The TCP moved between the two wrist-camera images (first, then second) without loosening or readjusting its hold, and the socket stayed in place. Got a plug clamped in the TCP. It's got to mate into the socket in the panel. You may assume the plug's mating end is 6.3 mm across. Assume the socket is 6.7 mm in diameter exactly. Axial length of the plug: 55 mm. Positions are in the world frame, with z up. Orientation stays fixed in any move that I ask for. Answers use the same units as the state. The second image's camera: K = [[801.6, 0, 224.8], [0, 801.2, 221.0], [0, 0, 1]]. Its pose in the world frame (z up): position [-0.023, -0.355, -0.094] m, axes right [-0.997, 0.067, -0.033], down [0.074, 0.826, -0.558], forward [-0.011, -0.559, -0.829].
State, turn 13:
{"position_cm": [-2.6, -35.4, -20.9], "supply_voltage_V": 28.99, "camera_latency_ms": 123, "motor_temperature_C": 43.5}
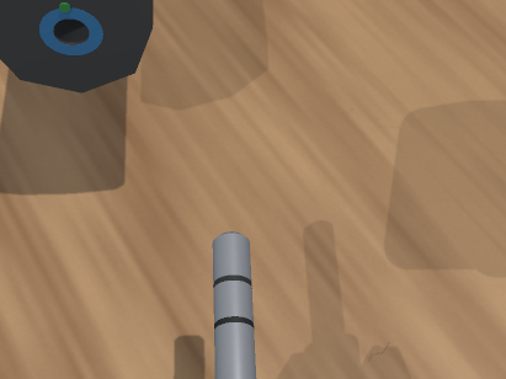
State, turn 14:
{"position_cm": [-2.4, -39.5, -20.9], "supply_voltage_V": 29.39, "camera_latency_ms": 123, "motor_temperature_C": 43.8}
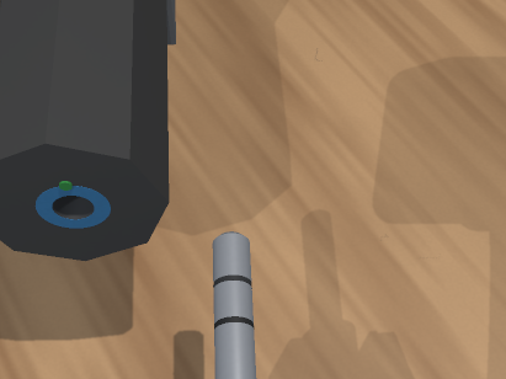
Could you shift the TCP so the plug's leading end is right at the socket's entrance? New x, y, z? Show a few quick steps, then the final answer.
Now at [-2.4, -39.5, -20.9]
Move by [2.5, -0.1, 1.2]
x: -2.4 + 2.5 = 0.1
y: -39.5 - 0.1 = -39.6
z: -20.9 + 1.2 = -19.7
Answer: [0.1, -39.6, -19.7]

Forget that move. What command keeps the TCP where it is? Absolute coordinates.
[-2.4, -39.5, -20.9]
